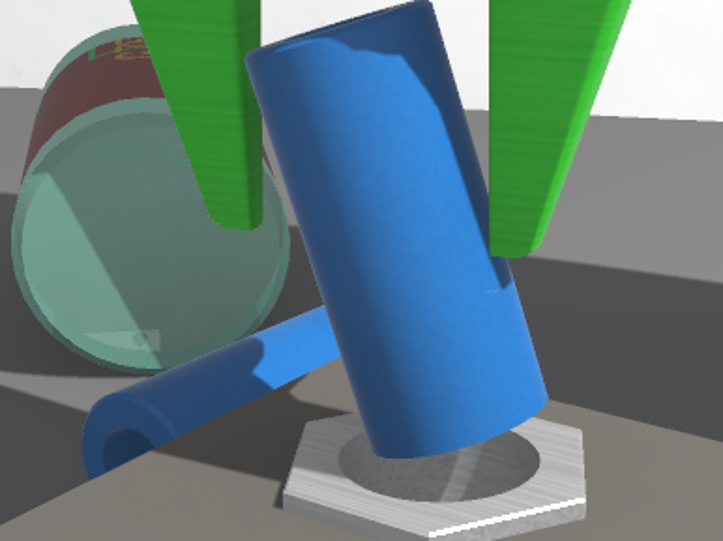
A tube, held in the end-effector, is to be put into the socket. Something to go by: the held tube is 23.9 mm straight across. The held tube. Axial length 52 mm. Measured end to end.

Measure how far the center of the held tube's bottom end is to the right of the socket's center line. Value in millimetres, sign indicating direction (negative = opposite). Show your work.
Tip at [459, 421], socket at [439, 457]
Gap along the axis ≈ 5.6 mm
Pushed straight in, it lands at [458, 460]
Its miss has a component of 19.7 px to the right
Scale that way ≈ 7.64 px/mm
Offset = 19.7 / 7.64 = 2.6 mm
Answer: +2.6
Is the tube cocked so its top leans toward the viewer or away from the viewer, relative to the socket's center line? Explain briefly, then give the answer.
If it were straight, the tube would be seen about 67° from end-on
It's seen about 74° from end-on
Its top leans 74 - 67 = 7° away from the viewer, so its tip points toward the viewer
Answer: Away
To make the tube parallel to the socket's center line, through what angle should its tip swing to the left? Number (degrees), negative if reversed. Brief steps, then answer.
Tip at [459, 421]
50 mm back along its center line: [342, 43]
If it were straight, that would be at [464, 32]
The difference has a component of 123.4 px to the left
At about 8.35 px/mm, that's 123.4 / 8.35 = 14.8 mm
Its top leans asin(14.8 / 50) = 17° that way, so its tip points to the right
Answer: +17
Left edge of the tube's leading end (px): [371, 446]
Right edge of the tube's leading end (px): [547, 395]
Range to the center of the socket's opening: 21.3 cm
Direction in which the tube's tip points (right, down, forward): [0.28, 0.93, 0.25]
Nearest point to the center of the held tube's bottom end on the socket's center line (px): [439, 418]
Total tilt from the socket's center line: 18°
